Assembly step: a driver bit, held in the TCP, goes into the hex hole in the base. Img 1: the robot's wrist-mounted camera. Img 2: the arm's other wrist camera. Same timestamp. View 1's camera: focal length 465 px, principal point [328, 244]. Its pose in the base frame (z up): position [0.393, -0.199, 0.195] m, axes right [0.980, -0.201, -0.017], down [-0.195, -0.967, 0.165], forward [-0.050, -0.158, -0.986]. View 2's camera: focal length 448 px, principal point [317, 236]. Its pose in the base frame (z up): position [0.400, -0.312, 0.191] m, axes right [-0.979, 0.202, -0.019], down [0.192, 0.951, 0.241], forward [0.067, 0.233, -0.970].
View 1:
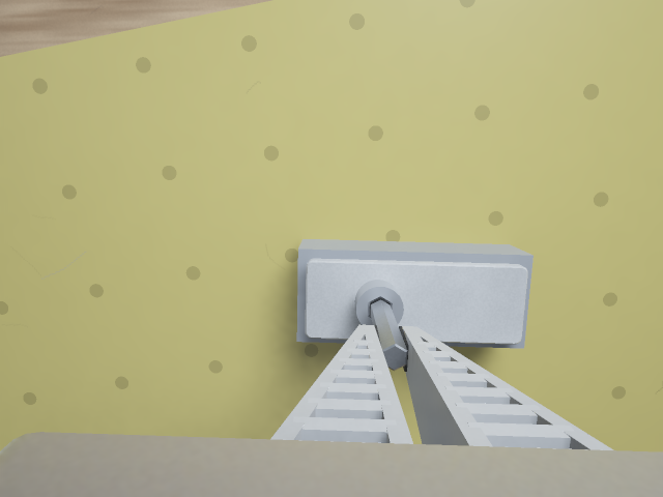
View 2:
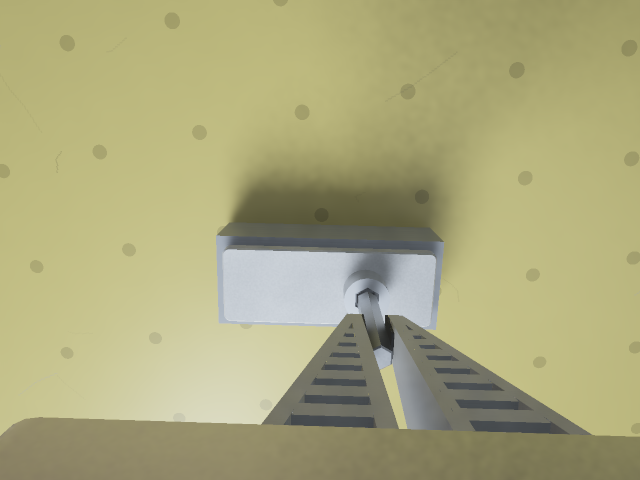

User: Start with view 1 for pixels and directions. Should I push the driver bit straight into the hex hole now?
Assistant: Yes. It's lined up and straight, so push it straight in.
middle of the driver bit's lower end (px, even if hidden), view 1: [380, 309]
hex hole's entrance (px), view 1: [379, 309]
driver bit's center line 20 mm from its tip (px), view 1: [386, 329]
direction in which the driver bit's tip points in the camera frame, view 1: [0.02, -0.16, 0.99]
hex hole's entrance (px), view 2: [367, 300]
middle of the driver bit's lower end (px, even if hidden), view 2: [366, 300]
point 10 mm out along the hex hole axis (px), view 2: [369, 311]
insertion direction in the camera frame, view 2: [0.02, -0.24, 0.97]
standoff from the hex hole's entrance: 0.01 cm
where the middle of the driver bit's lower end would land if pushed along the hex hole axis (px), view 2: [366, 300]
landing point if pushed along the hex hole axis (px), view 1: [380, 309]
